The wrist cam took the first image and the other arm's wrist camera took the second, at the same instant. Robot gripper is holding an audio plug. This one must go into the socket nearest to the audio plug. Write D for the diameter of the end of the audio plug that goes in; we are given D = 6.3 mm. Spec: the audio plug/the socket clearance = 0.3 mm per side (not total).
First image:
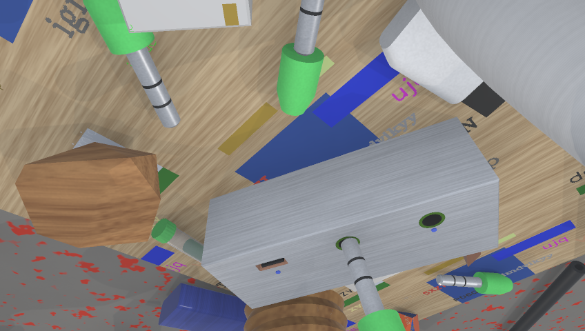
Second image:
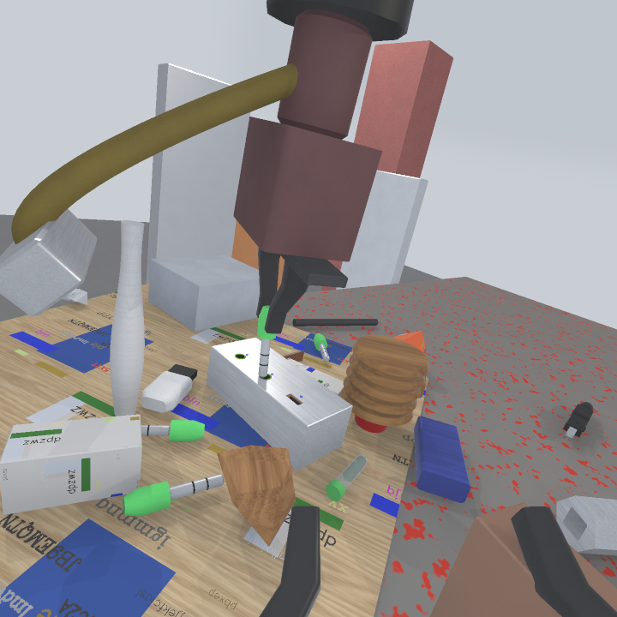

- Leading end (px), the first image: (348, 241)
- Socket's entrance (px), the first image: (347, 243)
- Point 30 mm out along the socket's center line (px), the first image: (364, 324)
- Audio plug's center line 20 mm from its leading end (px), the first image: (366, 290)
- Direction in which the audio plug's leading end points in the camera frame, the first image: [-0.19, -0.66, 0.73]
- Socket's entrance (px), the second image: (265, 376)
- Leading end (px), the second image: (262, 376)
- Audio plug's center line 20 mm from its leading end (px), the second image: (265, 349)
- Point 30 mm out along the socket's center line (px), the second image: (272, 338)
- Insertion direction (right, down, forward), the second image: [-0.19, 0.92, 0.34]
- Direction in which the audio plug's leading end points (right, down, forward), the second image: [-0.12, 0.96, 0.24]
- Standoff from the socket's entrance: 0 mm
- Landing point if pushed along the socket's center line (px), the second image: (262, 376)
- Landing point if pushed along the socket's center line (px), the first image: (348, 240)

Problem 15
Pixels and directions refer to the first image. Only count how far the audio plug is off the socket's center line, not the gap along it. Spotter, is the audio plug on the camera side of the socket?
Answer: Yes

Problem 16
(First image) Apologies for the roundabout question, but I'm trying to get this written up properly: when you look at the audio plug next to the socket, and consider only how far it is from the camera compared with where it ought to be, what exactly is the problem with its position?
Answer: It's too close to the camera

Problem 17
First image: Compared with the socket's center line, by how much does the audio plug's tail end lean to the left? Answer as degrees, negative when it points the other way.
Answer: -7.5

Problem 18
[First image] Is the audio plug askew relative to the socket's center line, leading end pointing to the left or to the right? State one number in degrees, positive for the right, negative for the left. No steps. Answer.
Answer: -7.5

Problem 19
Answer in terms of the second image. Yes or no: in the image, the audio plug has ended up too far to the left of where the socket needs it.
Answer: Yes

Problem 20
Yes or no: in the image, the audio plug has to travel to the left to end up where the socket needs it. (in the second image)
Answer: No

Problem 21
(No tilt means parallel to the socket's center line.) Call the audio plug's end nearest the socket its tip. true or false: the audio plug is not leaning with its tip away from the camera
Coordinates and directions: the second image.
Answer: true

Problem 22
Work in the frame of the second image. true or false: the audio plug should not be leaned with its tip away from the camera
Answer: false
